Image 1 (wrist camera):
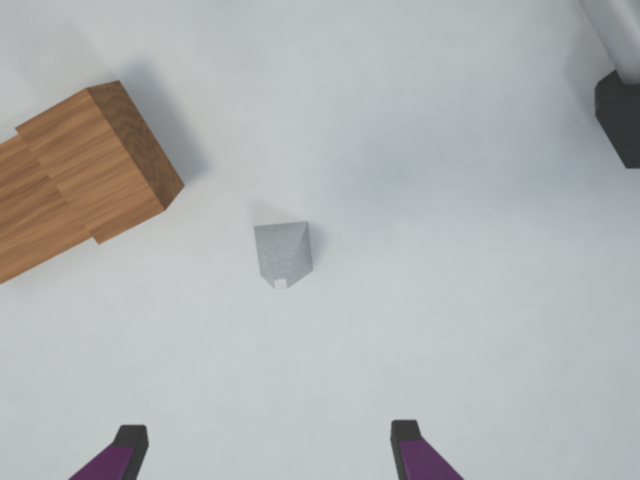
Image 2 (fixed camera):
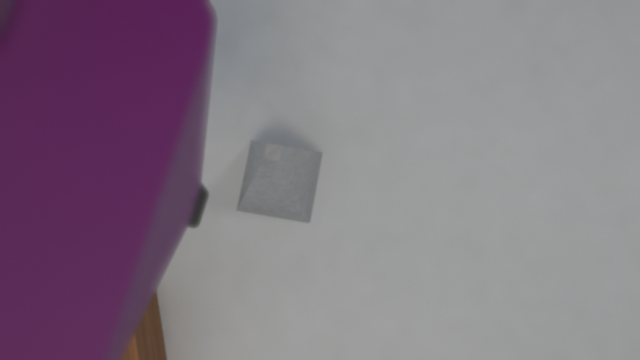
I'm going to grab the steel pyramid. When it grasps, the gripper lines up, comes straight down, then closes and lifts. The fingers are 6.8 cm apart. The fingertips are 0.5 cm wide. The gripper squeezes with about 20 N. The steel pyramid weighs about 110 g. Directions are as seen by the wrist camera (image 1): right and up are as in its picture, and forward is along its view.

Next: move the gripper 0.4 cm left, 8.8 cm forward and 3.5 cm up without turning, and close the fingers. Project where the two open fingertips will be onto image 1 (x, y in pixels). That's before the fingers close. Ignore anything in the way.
[203, 282] and [354, 281]

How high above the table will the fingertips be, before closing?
4.2 cm

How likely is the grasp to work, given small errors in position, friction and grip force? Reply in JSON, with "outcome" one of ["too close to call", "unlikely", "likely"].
{"outcome": "too close to call"}

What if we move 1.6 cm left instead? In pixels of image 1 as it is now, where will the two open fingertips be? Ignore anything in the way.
[90, 435] and [332, 430]

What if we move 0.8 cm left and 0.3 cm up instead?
[120, 422] and [362, 418]

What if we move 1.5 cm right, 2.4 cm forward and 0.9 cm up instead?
[219, 378] and [425, 374]

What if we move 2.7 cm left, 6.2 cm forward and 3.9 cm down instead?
[133, 473] and [303, 470]

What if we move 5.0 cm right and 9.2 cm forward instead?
[325, 359] and [472, 357]

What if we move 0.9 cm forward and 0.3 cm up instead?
[158, 412] and [386, 408]
